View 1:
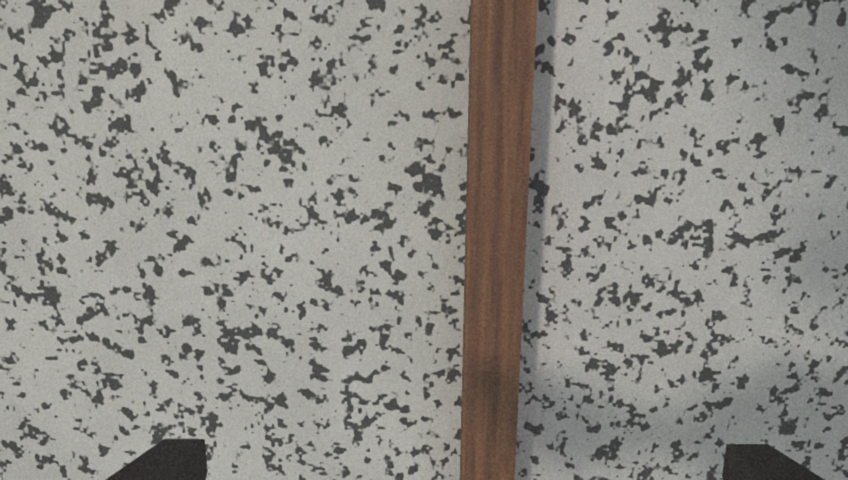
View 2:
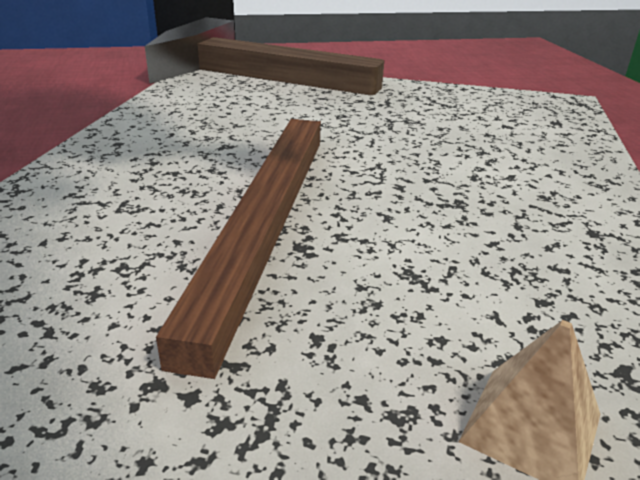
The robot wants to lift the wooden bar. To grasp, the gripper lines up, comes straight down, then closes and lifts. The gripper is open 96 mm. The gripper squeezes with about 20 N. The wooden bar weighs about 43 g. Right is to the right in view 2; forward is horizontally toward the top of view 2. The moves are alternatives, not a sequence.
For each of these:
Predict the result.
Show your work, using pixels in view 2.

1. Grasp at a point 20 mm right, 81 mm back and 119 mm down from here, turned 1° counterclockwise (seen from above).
Open fingertips: (222, 286) and (464, 314)
Their height above the table: 11 mm
Way in: a finger hits the wooden bar at (219, 281).
Answer: A finger hits the wooden bar on the way in.

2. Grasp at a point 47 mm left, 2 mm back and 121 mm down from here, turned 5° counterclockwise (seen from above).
Open fingertips: (112, 199) and (297, 211)
Their height above the table: 8 mm
Way in: clear.
The fingers overlap it by 8 mm from their tips.
Width at the pads: 20 mm
Once gripped, the pads press on it head-on.
Weight: about 43 g
Center of mass: (264, 209), 0 mm horizontally from the middle of where it's gripped
The pads can hold that.
Answer: It's held firmly, and lifts cleanly.

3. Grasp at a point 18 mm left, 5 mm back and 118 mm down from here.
Open fingertips: (171, 193) and (356, 213)
Their height above the table: 12 mm
Way in: clear.
The fingers overlap it by 4 mm from their tips.
Width at the pads: 19 mm
Once gripped, the pads press on it head-on.
Weight: about 43 g
Center of mass: (264, 209), 1 mm horizontally from the middle of where it's gripped
The pads can hold that.
Answer: It's held firmly, and lifts cleanly.
